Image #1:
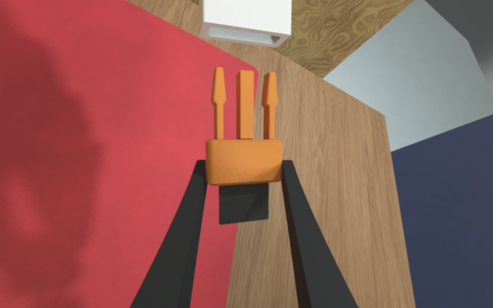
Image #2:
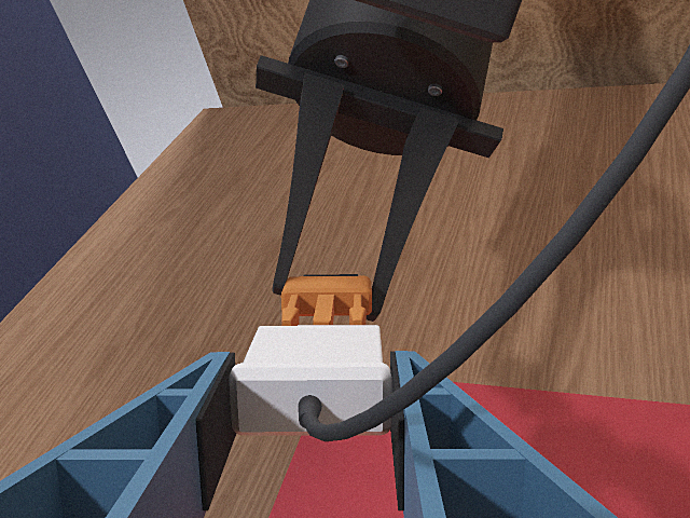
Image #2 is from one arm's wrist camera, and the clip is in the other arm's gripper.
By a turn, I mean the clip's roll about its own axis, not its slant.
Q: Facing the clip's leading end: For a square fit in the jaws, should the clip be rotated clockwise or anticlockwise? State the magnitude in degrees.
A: clockwise, 17.2 degrees

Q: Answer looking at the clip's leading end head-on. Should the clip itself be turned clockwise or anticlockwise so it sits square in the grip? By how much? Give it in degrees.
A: clockwise, 17.2 degrees
